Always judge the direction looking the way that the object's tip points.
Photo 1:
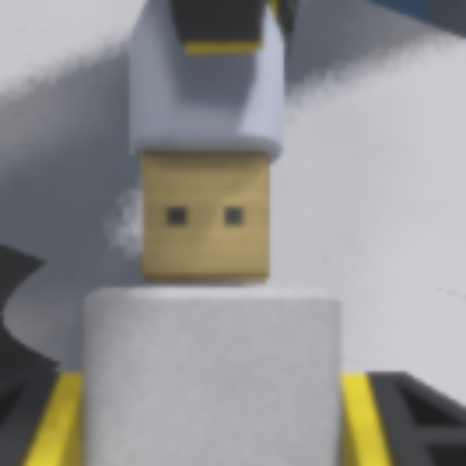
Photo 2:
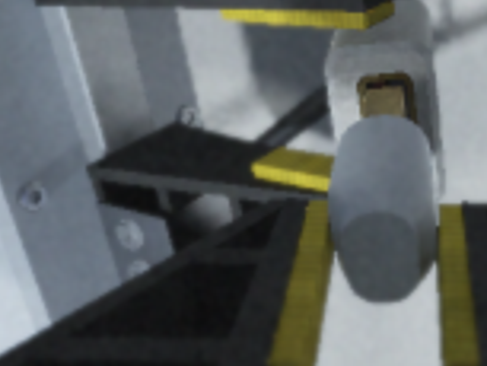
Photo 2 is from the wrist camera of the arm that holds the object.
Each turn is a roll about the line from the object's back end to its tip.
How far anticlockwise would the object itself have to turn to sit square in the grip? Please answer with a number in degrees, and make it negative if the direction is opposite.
-7.2
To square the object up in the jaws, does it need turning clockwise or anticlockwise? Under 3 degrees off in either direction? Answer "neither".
Clockwise
